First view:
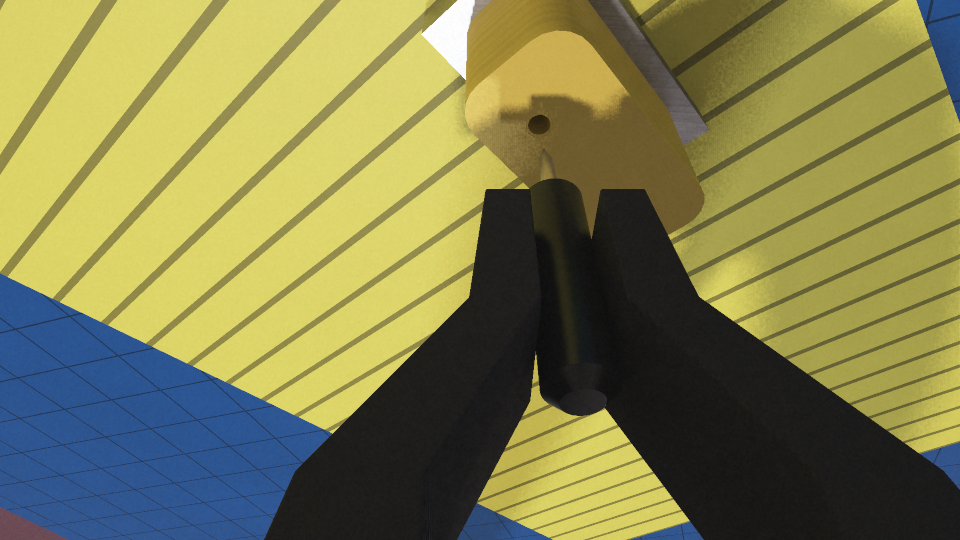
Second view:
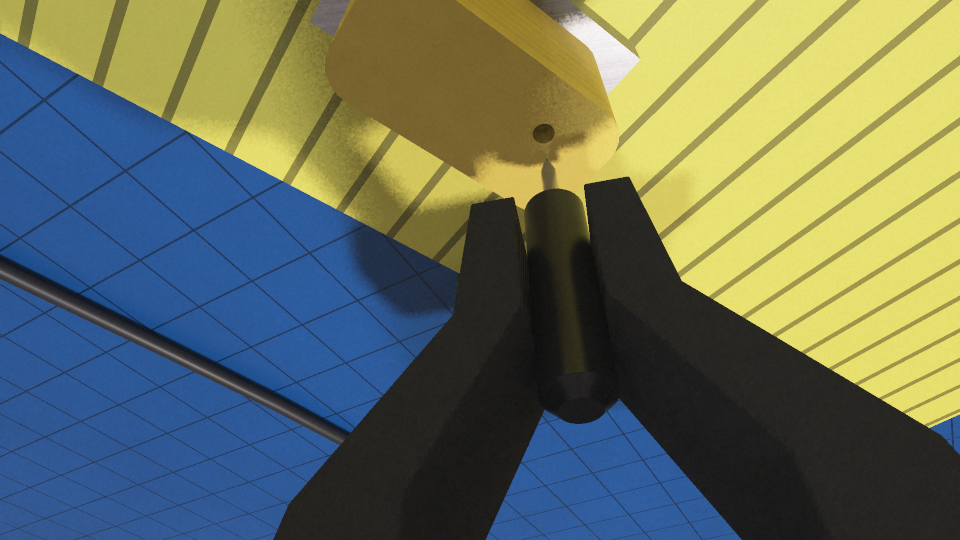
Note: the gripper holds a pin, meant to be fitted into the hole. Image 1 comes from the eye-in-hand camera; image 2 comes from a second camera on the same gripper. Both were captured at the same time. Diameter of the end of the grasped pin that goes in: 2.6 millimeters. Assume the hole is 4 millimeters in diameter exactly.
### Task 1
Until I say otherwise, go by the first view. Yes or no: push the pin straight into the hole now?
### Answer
Yes. It's lined up and straight, so push it straight in.

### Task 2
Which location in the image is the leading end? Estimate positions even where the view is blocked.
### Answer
[543, 149]

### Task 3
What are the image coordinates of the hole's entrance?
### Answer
[539, 126]

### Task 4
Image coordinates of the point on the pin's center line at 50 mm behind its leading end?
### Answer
[582, 395]

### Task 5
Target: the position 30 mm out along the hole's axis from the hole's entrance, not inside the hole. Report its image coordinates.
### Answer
[554, 237]

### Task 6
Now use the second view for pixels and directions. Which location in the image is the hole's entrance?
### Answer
[543, 134]

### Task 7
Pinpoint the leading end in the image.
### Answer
[546, 159]

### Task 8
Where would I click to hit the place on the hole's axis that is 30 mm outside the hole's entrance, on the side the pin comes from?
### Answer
[559, 240]

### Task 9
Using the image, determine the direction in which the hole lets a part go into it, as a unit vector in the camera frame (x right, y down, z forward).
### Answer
[0.00, -0.69, 0.73]

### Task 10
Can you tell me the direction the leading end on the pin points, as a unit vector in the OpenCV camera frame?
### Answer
[0.01, -0.70, 0.71]

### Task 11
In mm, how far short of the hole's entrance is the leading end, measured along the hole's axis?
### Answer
8 mm

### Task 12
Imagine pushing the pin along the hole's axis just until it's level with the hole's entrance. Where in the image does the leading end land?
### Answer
[543, 136]

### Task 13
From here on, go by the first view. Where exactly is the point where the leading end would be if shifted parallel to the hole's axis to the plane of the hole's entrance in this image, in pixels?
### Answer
[540, 125]
